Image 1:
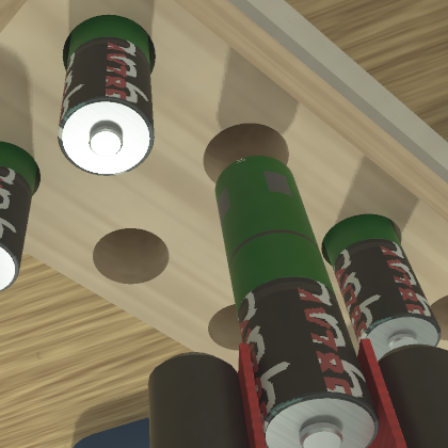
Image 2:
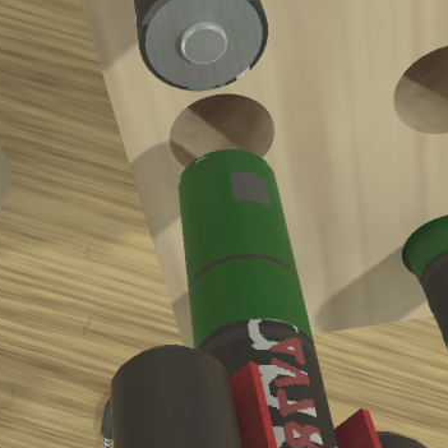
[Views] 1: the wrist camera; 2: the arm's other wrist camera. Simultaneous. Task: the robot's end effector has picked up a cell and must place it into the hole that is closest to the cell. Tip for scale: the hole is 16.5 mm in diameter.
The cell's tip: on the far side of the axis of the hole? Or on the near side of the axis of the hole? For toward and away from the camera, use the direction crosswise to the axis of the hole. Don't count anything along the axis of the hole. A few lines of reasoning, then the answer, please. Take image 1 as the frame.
Image 1: tip at (254, 187), hole at (245, 158)
Image 2: tip at (226, 183), hole at (221, 136)
Let g be the gap along the axis, d the offset away from image 1's camera, and s the offset to the right in image 1
s ≈ 0.3 mm
In image 1 it looks 5.4 mm out along the axis: 0.61 g + 0.8 d = 5.4
In image 2 it looks 7.0 mm out along the axis: 0.63 g - 0.65 d - 0.44 s = 7.0
Solving: g = 10.2 mm, d = -1.1 mm
Answer: near side

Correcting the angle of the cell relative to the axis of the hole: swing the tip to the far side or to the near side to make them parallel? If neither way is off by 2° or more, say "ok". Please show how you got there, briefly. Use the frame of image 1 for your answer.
If it were straight, the cell would be seen about 40° from end-on
It's seen about 37° from end-on
Its back end leans 40 - 37 = 3° to the near side, so its tip points to the far side
Answer: near side

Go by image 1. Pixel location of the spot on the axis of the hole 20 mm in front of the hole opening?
(262, 227)

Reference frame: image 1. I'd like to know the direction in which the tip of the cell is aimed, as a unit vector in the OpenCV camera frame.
[0.02, -0.52, 0.85]

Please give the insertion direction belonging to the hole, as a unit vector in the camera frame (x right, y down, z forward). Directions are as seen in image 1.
[0.02, -0.55, 0.83]

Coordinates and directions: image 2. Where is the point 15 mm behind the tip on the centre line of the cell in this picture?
(238, 259)

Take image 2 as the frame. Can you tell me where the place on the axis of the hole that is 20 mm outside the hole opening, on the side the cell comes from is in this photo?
(241, 224)

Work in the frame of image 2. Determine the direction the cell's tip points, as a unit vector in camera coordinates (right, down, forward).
[0.06, -0.63, 0.77]

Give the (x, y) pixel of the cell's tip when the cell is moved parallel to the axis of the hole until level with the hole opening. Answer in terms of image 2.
(217, 141)

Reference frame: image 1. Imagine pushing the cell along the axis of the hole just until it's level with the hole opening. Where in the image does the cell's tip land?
(246, 153)

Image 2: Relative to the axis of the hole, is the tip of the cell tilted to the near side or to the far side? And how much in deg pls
2° to the near side
